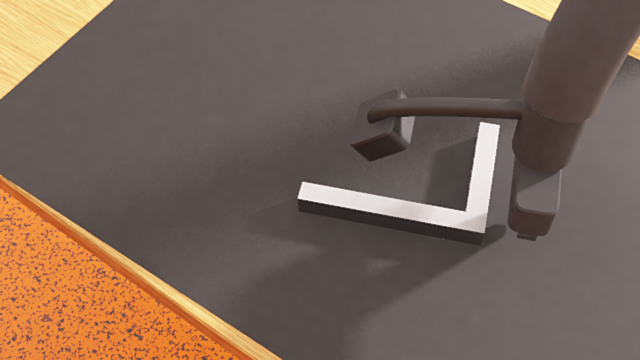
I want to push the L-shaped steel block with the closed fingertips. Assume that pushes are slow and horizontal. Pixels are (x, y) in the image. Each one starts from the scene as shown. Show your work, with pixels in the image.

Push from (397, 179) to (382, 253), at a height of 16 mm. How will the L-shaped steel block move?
Center of mass: (426, 198)
Looking along the push, its line passes 26 mm right of the center of mass.
Pushing on the right turns it counterclockwise.
Answer: It slides, and turns counterclockwise by about 25° (seen from above).

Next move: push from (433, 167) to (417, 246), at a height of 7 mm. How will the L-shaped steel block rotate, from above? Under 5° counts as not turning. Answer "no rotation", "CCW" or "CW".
Center of mass: (426, 198)
Looking along the push, its line passes 1 mm left of the center of mass.
That leaves almost no lever to turn it.
Answer: no rotation

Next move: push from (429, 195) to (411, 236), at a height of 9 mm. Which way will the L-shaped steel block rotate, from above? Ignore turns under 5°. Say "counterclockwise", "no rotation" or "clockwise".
Center of mass: (426, 198)
Looking along the push, its line passes 1 mm left of the center of mass.
That leaves almost no lever to turn it.
Answer: no rotation

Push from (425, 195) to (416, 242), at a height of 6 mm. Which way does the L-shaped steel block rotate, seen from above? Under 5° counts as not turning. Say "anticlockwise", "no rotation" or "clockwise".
Center of mass: (426, 198)
Looking along the push, its line passes 1 mm right of the center of mass.
That leaves almost no lever to turn it.
Answer: no rotation

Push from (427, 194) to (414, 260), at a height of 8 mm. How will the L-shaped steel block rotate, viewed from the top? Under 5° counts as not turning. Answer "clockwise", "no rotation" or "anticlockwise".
Center of mass: (426, 198)
The line of the push goes through the center of mass.
That leaves almost no lever to turn it.
Answer: no rotation

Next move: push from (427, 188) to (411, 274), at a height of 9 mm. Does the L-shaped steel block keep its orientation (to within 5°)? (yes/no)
Center of mass: (426, 198)
The line of the push goes through the center of mass.
That leaves almost no lever to turn it.
Answer: yes
